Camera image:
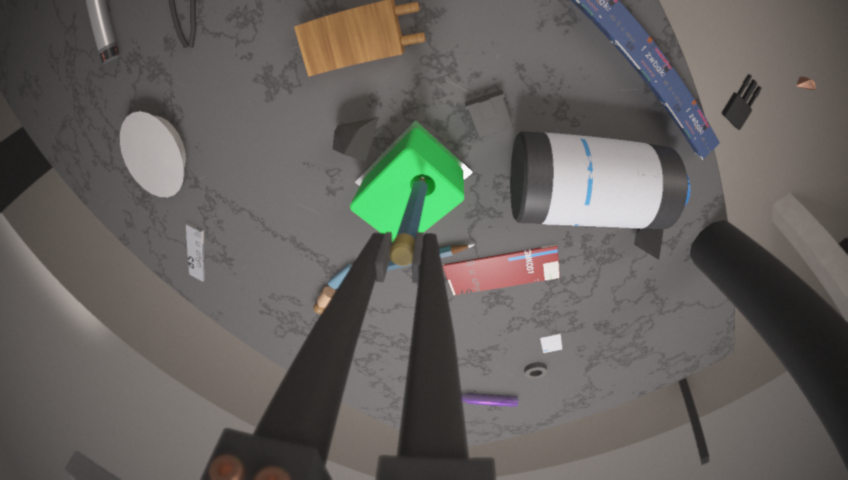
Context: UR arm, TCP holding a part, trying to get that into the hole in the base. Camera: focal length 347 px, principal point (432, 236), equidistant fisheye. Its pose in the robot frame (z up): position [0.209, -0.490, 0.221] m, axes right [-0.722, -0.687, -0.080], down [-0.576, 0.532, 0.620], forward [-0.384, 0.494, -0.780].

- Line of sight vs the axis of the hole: 31 degrees

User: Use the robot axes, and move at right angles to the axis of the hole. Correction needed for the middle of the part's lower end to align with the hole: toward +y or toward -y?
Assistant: +y
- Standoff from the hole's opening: 2.0 mm

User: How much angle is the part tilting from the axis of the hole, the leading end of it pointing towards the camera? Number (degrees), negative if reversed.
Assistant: -13

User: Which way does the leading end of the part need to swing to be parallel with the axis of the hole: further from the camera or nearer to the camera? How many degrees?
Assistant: 13 degrees nearer
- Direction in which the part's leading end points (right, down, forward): [0.05, -0.43, 0.90]

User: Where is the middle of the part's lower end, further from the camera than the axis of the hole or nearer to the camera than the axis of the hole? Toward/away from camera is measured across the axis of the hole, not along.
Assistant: Nearer

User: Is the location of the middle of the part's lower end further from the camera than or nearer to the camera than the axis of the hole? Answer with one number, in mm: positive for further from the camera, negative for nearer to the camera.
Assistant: -6.4
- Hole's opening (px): (422, 185)

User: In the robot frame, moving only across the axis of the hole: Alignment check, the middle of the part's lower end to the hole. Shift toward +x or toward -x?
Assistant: -x

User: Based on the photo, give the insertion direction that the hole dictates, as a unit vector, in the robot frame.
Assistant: [0.00, 0.00, -1.00]
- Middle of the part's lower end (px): (422, 177)

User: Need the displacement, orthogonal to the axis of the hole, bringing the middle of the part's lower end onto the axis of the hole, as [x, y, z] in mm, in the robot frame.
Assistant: [-4.3, 4.8, 0.0]
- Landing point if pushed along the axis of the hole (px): (422, 176)
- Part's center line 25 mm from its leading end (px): (419, 190)
